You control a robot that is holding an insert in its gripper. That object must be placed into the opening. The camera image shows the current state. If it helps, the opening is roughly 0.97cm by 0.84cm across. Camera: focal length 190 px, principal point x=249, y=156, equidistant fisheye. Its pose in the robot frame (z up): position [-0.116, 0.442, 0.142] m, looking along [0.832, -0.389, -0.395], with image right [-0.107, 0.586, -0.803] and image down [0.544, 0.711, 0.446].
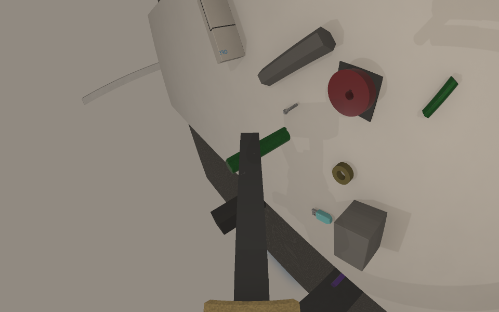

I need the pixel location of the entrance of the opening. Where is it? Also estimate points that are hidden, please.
x=349, y=95
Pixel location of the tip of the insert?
x=286, y=134
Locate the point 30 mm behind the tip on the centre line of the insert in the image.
x=243, y=159
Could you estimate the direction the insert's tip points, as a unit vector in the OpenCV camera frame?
[0.83, -0.48, 0.30]
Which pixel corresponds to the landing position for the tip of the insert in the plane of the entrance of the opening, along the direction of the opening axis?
x=348, y=105
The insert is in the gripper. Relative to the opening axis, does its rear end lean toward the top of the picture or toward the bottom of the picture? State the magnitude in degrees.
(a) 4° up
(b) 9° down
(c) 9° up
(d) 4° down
d
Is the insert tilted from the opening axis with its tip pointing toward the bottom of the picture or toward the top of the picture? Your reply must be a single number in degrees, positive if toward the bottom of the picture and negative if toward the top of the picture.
-4
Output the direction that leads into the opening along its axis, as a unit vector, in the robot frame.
[0.07, 0.02, -1.00]
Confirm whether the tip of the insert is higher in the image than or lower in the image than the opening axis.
lower
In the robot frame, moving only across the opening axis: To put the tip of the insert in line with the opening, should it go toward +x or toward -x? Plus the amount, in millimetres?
-x, 8 mm
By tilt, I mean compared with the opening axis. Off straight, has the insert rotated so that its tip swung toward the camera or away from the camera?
Toward the camera
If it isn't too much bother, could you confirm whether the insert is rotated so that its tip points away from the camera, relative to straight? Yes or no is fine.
No
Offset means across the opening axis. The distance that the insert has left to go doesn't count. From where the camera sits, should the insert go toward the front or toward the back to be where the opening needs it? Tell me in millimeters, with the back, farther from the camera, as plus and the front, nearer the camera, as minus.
-5 mm
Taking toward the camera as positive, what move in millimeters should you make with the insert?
5 mm
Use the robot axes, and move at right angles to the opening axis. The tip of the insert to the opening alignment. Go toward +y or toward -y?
-y
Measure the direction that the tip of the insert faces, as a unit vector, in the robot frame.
[-0.10, 0.03, -0.99]
